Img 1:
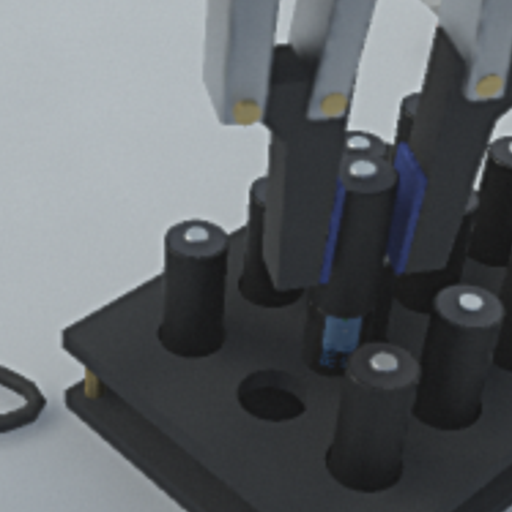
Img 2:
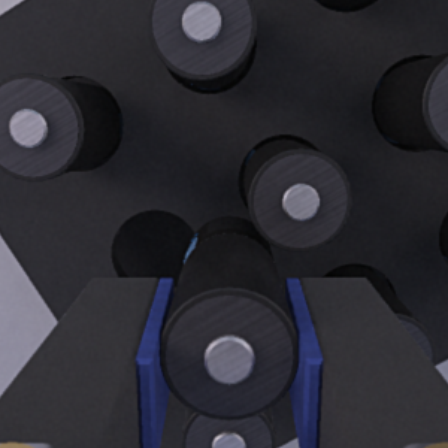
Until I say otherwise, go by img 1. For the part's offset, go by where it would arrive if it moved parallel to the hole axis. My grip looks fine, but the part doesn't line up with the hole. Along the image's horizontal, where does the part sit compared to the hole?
To the right of it.
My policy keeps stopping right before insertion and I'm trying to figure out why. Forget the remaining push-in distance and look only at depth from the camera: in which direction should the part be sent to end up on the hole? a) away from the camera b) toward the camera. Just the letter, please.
b
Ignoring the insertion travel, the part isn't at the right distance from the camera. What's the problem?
It's too far from the camera.
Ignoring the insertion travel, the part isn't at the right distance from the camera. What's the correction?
Bring it closer to the camera.
